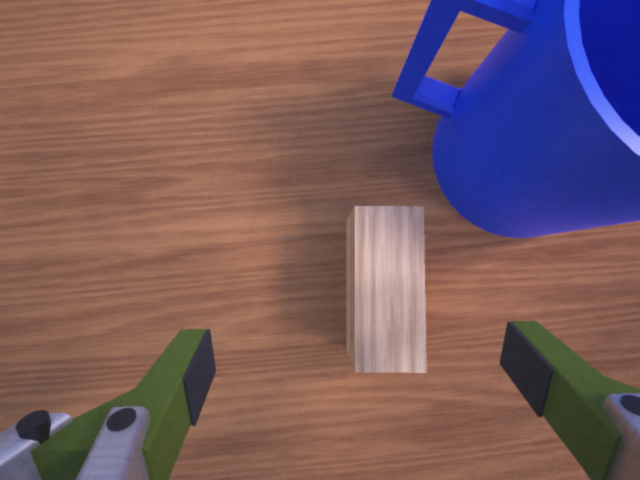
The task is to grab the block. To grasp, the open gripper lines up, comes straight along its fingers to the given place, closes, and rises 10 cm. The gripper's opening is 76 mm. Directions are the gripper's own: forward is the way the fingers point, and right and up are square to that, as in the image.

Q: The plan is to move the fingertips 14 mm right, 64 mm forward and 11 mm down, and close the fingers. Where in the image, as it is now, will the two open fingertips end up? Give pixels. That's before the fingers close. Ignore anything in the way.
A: [287, 277] and [459, 273]

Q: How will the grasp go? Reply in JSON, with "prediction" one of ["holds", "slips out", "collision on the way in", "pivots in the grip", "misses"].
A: {"prediction": "holds"}

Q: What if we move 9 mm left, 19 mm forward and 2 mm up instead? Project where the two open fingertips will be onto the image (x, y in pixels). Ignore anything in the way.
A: [199, 308] and [444, 302]

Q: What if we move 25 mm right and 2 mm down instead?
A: [307, 355] and [593, 347]

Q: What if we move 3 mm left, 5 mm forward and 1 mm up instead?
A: [205, 334] and [481, 328]
